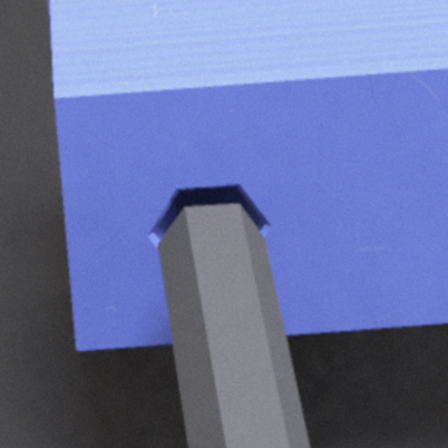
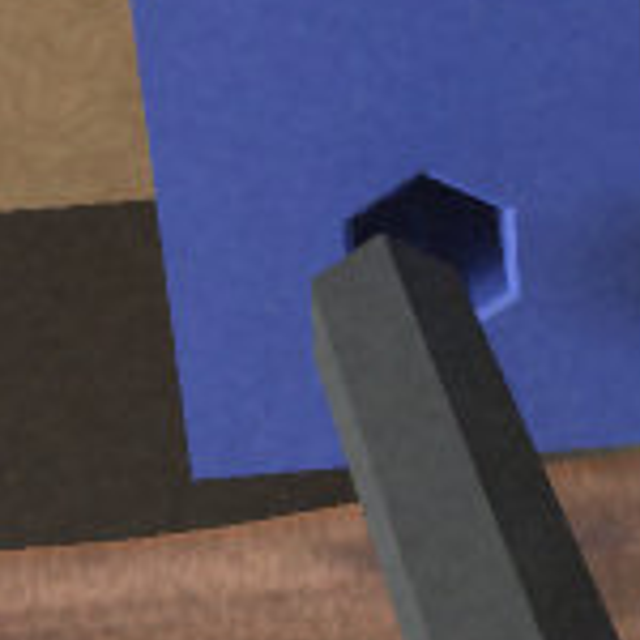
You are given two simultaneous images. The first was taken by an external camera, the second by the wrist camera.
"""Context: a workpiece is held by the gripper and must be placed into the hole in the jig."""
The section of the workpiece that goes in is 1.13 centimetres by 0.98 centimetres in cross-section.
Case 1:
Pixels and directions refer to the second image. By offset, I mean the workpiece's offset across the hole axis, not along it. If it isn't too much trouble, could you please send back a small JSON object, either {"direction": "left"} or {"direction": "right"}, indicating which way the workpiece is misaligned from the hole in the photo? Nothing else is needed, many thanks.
{"direction": "left"}
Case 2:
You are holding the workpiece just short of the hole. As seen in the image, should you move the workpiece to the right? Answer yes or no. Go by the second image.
Yes
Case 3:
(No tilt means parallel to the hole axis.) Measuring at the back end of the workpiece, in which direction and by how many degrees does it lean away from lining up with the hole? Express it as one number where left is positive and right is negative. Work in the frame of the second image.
-7°
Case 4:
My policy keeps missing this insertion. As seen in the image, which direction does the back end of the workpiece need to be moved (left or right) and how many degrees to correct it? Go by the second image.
Left, 7 degrees
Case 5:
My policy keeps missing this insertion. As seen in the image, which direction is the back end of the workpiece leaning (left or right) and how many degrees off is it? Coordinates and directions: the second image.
Right, 7 degrees
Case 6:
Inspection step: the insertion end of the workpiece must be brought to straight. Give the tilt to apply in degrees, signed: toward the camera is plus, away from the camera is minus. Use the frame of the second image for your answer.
2°
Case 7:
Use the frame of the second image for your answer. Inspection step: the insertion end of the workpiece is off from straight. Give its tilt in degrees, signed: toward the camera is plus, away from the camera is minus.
-2°
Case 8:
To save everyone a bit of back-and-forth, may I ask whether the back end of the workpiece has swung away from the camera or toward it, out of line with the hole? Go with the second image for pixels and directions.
Toward
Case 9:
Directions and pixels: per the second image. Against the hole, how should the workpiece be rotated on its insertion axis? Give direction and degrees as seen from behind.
Anticlockwise 3°
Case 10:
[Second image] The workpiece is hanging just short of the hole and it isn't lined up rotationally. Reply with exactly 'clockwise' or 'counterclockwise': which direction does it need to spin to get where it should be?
counterclockwise
